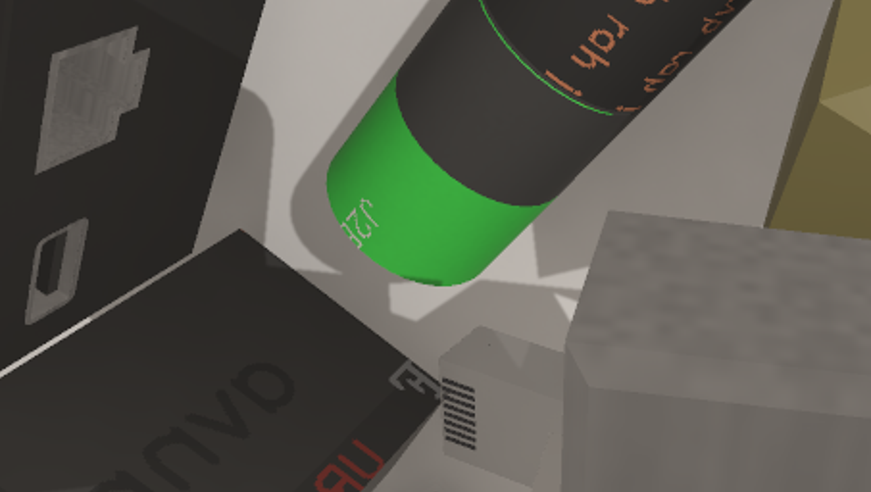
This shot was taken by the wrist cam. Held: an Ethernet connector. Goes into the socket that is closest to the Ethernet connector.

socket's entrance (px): [85, 100]

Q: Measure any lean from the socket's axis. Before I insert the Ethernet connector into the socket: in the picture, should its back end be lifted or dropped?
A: Dropped

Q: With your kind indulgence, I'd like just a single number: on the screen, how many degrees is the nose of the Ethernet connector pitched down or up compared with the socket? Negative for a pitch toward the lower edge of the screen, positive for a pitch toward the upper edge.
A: -14°
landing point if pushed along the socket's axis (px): [92, 133]

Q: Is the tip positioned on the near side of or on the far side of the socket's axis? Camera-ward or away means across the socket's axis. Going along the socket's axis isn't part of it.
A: far side
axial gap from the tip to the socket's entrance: 42.7 mm
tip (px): [459, 389]

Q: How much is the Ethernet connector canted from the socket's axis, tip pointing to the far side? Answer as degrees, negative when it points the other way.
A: +24

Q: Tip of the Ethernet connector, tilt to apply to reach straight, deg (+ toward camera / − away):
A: 24°
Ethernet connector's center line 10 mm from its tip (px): [548, 420]
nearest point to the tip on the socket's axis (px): [469, 368]

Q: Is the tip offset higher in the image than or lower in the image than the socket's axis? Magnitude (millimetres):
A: lower, 2.1 mm

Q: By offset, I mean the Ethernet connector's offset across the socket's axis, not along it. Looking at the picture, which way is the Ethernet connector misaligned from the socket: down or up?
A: Down
